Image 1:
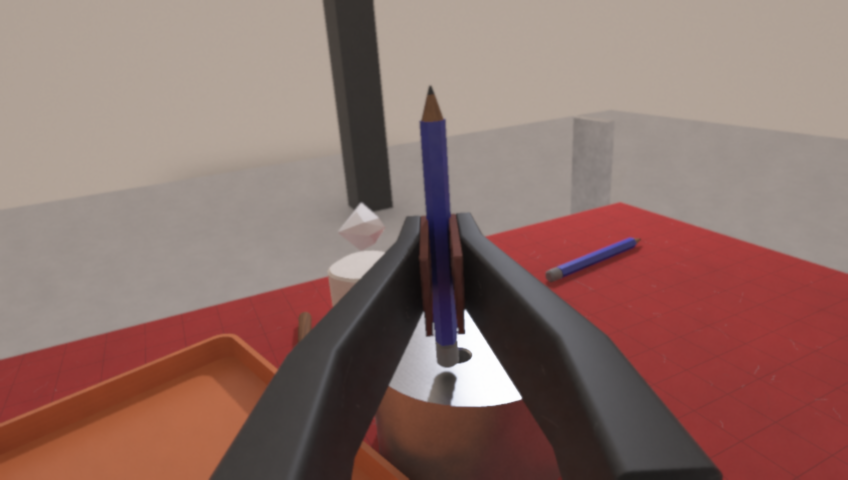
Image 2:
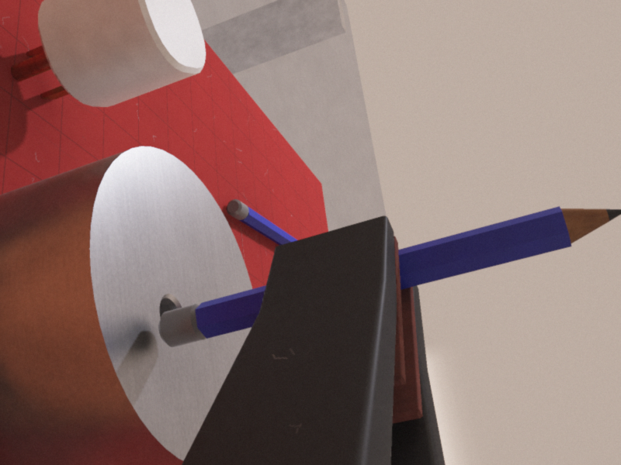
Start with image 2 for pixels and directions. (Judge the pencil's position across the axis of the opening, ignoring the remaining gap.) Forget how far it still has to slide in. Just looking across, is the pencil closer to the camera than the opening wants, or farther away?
closer
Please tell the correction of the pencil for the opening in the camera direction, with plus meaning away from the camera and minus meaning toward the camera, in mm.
+8.6 mm
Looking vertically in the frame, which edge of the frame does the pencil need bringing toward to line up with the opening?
The top edge
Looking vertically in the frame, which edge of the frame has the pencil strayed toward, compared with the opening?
The bottom edge
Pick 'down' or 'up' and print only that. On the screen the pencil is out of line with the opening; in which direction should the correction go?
up
